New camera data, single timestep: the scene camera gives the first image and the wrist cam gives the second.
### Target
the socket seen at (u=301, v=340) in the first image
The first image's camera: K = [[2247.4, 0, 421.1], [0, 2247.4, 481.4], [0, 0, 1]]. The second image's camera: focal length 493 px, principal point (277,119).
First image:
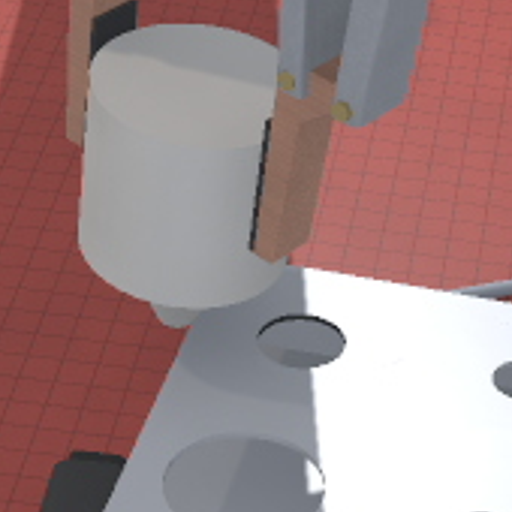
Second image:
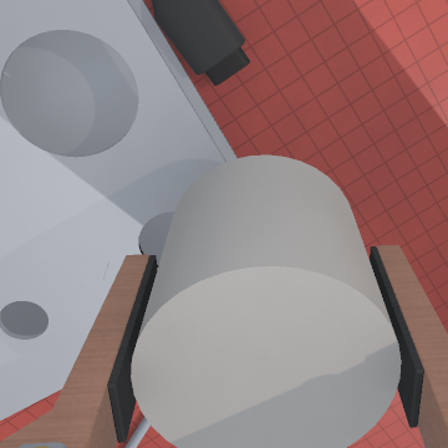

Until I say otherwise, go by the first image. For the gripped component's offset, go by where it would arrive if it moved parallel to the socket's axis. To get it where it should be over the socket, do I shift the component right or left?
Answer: right
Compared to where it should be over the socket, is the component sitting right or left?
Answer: left
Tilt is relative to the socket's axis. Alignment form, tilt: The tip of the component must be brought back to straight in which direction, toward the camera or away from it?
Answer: The tip must be brought back 2° toward the camera.
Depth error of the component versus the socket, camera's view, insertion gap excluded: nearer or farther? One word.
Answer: farther
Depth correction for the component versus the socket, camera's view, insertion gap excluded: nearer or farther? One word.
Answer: nearer
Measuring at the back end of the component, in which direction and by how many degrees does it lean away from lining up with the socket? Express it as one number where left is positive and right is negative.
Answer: -5°
